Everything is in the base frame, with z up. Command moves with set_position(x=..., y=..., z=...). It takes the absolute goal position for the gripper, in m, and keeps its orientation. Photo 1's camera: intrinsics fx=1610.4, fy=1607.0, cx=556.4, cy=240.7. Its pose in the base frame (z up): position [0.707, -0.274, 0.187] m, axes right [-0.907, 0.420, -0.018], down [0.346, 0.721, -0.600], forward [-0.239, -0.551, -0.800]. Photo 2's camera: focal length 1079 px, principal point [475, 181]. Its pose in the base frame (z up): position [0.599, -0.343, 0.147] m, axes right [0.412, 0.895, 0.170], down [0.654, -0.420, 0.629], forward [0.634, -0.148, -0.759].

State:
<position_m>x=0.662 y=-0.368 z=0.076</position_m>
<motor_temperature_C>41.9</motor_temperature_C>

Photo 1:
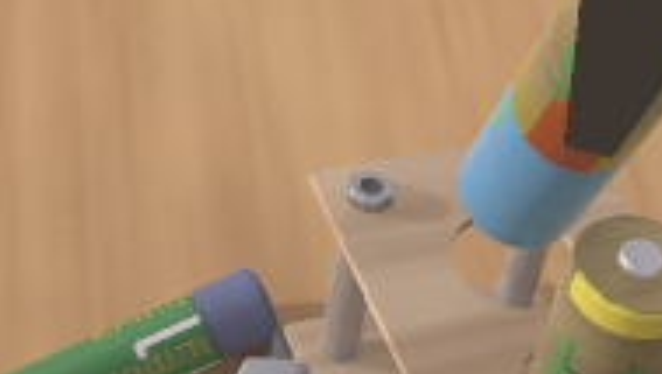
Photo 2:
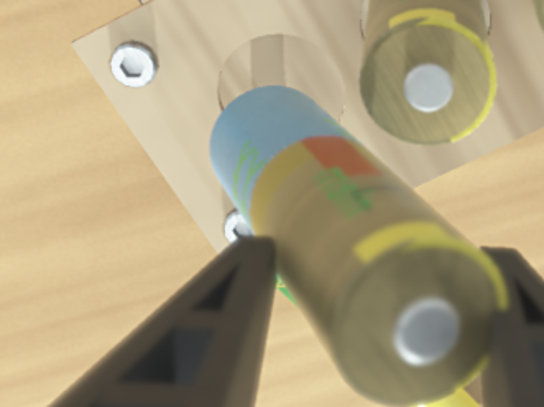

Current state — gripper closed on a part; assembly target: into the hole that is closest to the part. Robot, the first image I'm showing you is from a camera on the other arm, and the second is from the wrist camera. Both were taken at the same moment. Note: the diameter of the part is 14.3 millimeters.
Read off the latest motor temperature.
41.9 C
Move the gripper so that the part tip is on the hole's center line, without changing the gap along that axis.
set_position(x=0.660, y=-0.367, z=0.076)
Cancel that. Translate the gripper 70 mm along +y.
set_position(x=0.662, y=-0.298, z=0.076)
